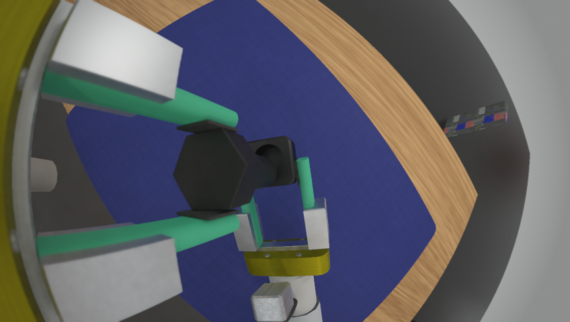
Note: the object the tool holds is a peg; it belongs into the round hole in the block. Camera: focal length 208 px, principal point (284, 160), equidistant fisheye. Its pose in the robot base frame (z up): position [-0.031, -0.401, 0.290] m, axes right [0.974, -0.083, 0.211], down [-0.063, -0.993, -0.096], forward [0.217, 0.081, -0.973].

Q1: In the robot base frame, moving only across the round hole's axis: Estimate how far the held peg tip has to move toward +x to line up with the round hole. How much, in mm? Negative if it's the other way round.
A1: +2.1

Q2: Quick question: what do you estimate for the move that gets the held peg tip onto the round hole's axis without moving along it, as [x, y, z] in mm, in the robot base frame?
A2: [2.1, 11.0, 1.0]

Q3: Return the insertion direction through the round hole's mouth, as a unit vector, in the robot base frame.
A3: [0.42, 0.00, -0.91]

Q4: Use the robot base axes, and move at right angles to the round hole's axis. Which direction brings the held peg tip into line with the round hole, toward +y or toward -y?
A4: +y

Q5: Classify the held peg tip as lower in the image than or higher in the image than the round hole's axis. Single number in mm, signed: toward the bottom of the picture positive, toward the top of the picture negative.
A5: +11.3
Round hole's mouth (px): (268, 160)
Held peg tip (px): (261, 172)
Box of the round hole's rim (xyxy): [252, 144, 284, 176]
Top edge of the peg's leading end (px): (263, 156)
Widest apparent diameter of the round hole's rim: 33 px
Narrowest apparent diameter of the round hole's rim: 31 px
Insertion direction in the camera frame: [0.21, 0.06, 0.97]
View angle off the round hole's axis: 17 deg

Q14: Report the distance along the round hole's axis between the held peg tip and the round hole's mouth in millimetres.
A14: Unclear at this size: roughly 2 to 22 mm. A closer look would settle it.
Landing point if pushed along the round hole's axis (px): (266, 172)
